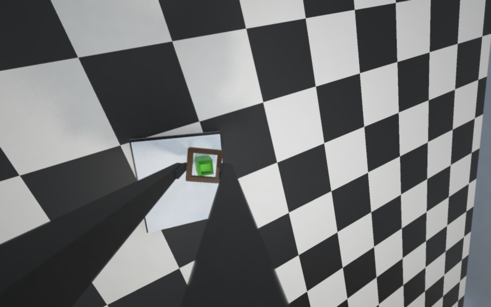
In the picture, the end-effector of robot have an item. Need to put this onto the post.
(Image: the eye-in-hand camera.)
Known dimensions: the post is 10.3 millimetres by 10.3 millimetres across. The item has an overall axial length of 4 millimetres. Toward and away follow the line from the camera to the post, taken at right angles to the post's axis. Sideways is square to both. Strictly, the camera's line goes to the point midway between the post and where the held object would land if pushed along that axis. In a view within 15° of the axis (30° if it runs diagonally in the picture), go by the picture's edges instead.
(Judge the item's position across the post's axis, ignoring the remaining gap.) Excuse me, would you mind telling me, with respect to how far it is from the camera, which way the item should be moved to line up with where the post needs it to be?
Farther from the camera

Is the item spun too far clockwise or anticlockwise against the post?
clockwise

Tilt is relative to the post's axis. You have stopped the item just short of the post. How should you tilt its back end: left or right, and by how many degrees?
Right, 10°

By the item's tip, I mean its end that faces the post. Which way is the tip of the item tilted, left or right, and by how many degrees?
Right, 10 degrees

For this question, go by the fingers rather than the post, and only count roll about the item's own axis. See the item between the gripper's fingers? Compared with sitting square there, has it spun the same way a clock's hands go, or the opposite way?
It has spun the same way as a clock's hands, by 5°.
